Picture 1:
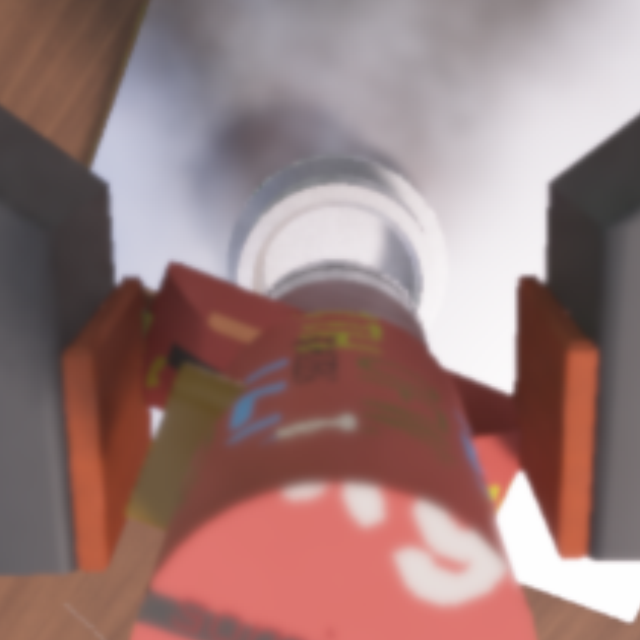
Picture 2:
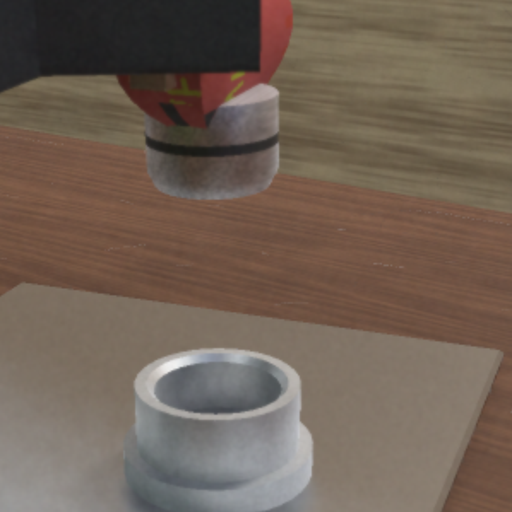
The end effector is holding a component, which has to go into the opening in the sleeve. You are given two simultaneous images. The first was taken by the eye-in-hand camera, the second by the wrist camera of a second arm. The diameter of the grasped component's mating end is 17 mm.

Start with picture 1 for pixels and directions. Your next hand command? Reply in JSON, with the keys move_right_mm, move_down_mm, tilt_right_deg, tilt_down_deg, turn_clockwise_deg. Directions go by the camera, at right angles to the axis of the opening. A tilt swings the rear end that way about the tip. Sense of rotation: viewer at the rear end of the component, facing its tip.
{"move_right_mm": 0.3, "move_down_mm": 0.5, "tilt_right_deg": 0, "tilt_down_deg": 1, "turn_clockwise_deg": 0}
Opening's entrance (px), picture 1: [337, 285]
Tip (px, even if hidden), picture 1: [336, 342]
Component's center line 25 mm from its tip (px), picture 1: [335, 422]
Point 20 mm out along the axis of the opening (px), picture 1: [339, 325]
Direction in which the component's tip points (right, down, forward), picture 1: [-0.04, -0.28, 0.96]
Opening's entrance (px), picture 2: [217, 381]
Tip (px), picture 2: [212, 183]
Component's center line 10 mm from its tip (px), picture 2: [211, 105]
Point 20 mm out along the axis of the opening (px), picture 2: [216, 247]
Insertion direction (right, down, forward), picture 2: [0.01, 0.90, 0.44]
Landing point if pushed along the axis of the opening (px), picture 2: [214, 382]
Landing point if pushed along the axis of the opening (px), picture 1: [335, 281]
